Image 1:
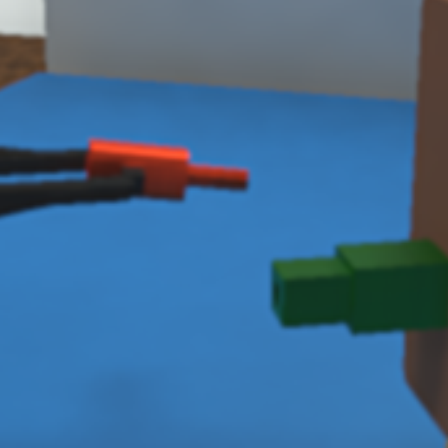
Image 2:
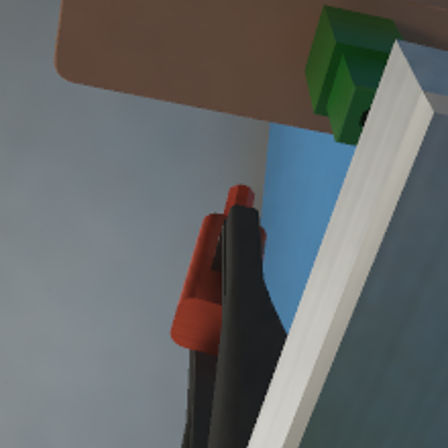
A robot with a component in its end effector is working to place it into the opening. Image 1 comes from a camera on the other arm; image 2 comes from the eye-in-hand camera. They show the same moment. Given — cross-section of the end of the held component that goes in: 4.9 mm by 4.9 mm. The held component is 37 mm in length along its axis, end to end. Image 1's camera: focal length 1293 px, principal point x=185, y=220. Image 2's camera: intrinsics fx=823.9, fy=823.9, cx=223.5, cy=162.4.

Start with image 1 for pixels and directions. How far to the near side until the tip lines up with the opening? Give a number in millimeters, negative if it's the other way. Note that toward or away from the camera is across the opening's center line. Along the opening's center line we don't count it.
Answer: 10.8
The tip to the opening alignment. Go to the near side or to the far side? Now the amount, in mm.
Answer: Near side, 10.8 mm
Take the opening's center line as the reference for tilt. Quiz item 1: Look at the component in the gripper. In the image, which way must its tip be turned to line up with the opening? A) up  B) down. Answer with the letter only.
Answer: A
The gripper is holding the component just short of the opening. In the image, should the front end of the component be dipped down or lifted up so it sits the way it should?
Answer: up
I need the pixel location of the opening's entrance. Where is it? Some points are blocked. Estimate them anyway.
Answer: x=276, y=294
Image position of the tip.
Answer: x=247, y=180
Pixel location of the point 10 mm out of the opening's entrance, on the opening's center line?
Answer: x=232, y=297
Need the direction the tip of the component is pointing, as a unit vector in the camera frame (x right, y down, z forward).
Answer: [0.99, 0.08, 0.13]
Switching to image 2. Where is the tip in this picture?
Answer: x=241, y=195
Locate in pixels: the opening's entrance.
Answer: x=375, y=121
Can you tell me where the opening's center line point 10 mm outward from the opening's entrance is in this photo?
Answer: x=385, y=146
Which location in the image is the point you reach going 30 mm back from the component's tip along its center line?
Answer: x=218, y=298
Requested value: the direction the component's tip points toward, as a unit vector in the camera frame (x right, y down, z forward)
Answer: [0.14, -0.51, 0.85]
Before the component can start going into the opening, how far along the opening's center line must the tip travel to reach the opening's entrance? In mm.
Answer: 2.8 mm
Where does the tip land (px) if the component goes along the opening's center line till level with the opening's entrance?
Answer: x=241, y=187
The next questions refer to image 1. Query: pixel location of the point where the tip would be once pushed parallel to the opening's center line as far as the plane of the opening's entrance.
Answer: x=258, y=180
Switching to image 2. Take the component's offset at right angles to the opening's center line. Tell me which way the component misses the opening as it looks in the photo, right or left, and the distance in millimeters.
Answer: Left, 27.0 millimeters
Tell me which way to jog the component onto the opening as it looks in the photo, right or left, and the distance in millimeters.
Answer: Right, 27.0 millimeters
